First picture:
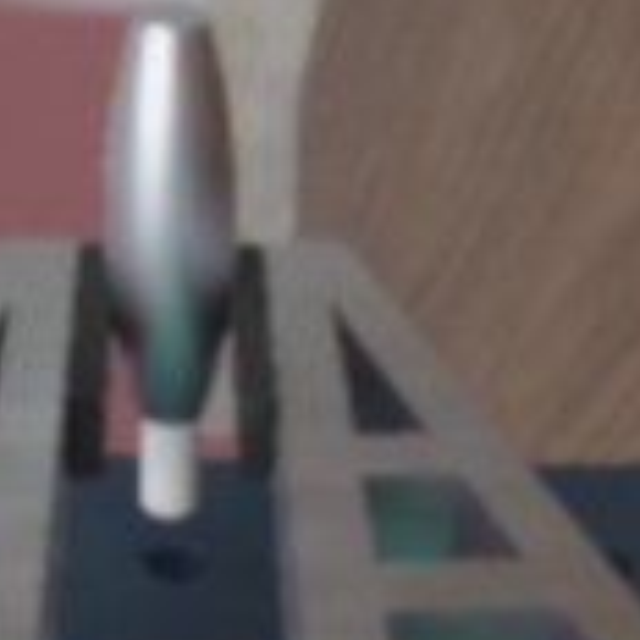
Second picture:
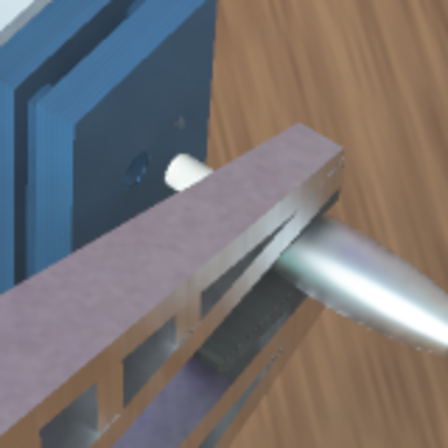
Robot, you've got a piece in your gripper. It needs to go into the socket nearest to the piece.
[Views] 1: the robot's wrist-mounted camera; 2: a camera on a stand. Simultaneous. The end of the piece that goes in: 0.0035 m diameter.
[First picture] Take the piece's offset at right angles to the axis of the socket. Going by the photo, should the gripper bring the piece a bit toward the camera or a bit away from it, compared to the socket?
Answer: A bit toward the camera, 2 mm.
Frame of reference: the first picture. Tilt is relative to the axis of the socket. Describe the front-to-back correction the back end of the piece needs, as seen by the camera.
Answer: Leaning away from the camera
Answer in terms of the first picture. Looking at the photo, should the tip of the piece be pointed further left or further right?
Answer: It should be pointed further left.
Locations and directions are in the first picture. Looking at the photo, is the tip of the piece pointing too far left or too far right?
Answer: It's pointing too far right.
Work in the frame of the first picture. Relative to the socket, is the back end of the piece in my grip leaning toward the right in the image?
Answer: No
